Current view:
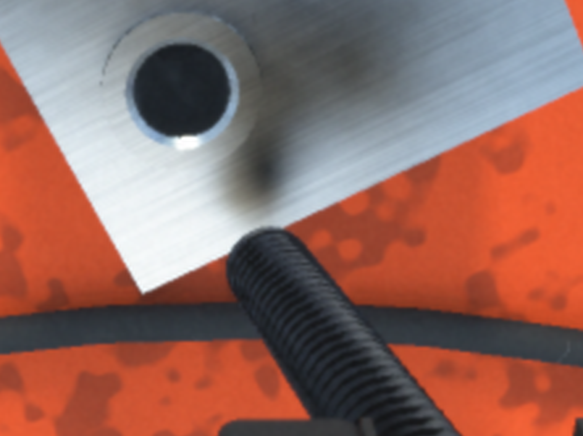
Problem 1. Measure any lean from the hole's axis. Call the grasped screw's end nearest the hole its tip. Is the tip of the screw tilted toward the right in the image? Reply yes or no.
no
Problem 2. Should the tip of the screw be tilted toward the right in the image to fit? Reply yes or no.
yes
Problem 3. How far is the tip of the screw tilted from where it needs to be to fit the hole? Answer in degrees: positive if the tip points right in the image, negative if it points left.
-11°
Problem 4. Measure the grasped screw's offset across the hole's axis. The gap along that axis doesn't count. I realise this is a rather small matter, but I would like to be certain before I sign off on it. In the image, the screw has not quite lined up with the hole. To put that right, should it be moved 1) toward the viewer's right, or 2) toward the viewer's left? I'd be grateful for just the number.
2
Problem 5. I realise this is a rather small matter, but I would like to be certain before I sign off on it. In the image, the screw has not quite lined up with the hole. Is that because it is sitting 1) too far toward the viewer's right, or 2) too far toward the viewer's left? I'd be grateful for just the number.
1
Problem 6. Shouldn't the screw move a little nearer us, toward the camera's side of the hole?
Yes
